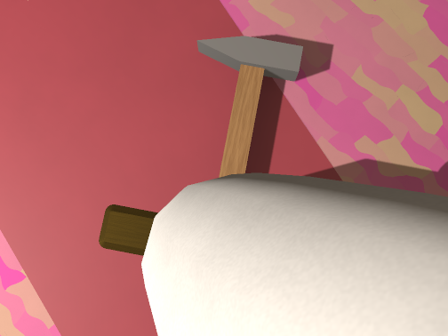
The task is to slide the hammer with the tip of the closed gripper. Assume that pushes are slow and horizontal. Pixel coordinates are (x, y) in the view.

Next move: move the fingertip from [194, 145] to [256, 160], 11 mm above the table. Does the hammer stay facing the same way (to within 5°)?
No

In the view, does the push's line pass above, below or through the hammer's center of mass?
Below it

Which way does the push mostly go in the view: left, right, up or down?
right
